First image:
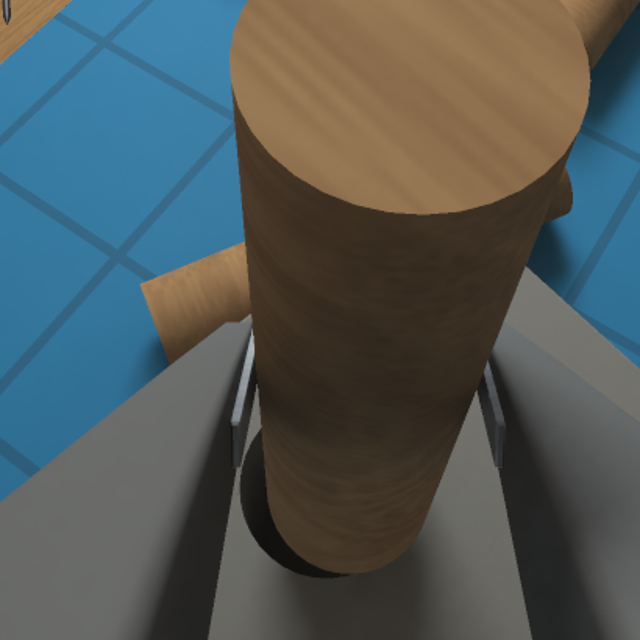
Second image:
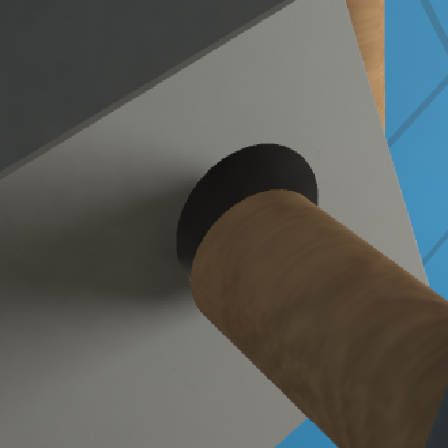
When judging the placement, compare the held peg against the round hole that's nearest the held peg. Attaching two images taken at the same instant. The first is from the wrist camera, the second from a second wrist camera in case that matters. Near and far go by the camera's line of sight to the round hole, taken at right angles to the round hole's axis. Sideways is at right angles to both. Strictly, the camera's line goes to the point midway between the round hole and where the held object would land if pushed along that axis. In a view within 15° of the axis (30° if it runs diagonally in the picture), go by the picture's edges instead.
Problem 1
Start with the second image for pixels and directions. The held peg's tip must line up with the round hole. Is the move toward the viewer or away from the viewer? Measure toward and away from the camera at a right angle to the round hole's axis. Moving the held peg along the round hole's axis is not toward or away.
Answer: away
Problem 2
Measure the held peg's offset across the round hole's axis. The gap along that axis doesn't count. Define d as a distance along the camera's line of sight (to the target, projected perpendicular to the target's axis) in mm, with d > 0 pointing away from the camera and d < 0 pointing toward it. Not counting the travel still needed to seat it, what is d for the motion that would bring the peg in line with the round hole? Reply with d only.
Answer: 0.7
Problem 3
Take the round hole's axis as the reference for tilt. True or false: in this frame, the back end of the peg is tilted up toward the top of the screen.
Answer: False
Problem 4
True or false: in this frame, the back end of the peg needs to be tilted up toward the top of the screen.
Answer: True
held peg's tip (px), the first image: [349, 484]
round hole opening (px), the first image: [327, 482]
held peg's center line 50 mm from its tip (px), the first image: [367, 355]
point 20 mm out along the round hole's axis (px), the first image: [324, 440]
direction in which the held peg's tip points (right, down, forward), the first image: [-0.05, 0.60, 0.80]
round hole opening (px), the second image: [251, 220]
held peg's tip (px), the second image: [259, 258]
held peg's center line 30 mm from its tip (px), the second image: [378, 358]
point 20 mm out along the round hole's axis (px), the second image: [325, 272]
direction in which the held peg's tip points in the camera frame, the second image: [-0.68, -0.41, 0.61]
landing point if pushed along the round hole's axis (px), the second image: [233, 238]
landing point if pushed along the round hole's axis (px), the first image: [349, 498]
